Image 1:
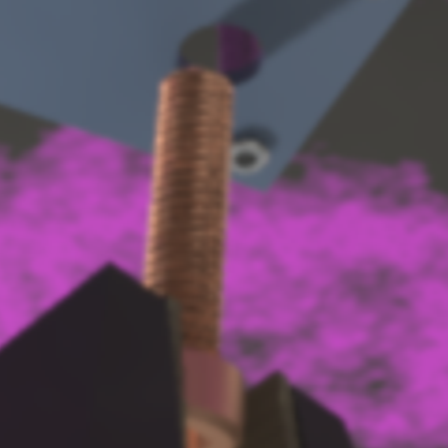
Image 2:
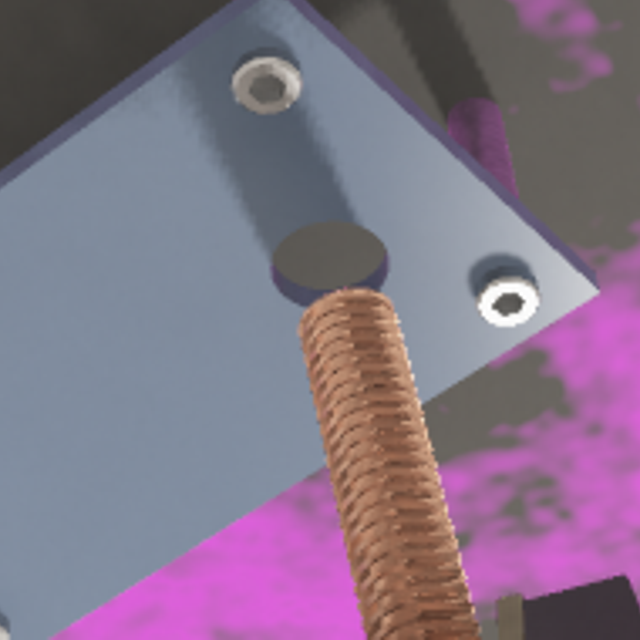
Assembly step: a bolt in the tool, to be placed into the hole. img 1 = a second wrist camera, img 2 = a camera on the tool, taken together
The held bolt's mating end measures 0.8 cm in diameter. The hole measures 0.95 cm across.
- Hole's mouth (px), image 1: (220, 56)
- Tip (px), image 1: (197, 87)
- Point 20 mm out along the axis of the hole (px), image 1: (227, 205)
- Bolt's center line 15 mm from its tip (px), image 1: (188, 215)
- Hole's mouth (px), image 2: (330, 266)
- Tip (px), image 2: (345, 316)
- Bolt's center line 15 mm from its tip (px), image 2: (386, 484)
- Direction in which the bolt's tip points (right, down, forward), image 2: [-0.20, -0.62, 0.76]
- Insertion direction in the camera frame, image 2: [-0.07, -0.50, 0.86]
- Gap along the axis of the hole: 2 mm
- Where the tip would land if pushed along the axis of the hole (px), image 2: (344, 297)
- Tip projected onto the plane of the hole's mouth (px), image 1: (197, 72)
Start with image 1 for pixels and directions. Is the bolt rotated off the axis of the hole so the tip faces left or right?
Right
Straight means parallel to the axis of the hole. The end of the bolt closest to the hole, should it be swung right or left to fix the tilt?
It should be swung left.
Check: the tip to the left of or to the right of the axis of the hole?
Left
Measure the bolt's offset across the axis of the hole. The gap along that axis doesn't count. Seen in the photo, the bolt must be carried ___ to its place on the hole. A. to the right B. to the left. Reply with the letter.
A
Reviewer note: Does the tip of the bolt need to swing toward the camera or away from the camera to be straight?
The tip needs to swing 10.8° away from the camera.
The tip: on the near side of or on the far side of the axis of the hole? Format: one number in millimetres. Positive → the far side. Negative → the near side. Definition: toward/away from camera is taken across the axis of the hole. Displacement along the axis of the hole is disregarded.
2
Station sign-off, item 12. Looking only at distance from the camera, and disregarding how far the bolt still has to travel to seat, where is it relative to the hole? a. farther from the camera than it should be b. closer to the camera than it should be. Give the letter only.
a
